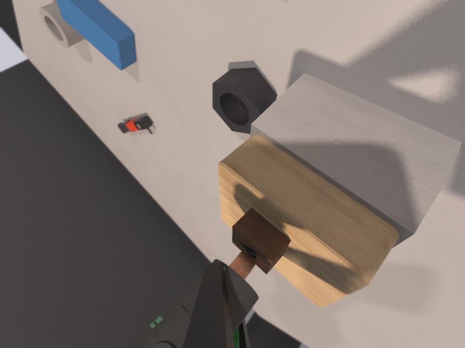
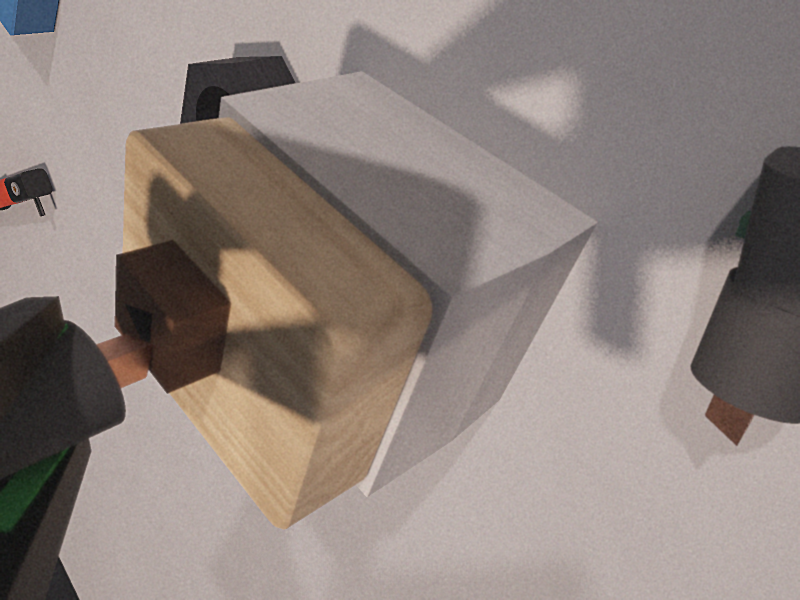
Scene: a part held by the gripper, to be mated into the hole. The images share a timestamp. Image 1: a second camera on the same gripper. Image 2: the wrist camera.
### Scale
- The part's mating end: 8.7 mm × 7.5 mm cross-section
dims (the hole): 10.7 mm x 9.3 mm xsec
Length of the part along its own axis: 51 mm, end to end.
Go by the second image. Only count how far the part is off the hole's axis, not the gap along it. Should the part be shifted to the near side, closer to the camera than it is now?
Yes
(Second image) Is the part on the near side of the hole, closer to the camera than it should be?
No
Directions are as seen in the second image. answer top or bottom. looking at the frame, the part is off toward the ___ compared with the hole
bottom
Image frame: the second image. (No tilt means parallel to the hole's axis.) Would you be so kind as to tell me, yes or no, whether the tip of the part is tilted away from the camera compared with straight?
Yes
